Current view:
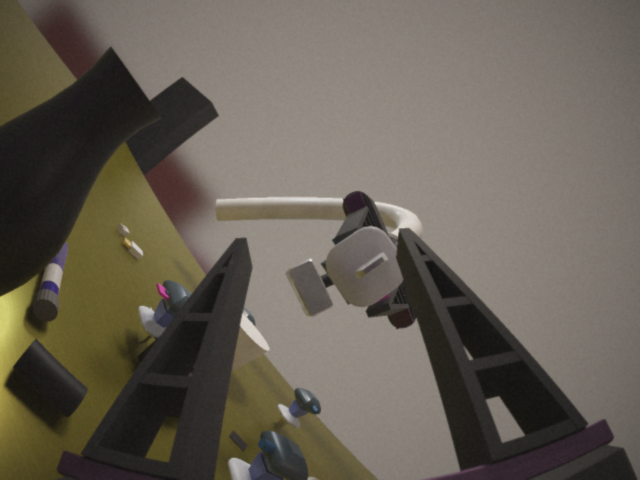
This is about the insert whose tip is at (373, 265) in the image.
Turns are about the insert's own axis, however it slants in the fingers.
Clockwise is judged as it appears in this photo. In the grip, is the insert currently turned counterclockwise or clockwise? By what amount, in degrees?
Counterclockwise, 11°

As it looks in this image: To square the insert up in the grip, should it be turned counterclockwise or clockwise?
Clockwise

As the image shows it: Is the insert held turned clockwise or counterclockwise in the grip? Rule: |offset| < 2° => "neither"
Counterclockwise
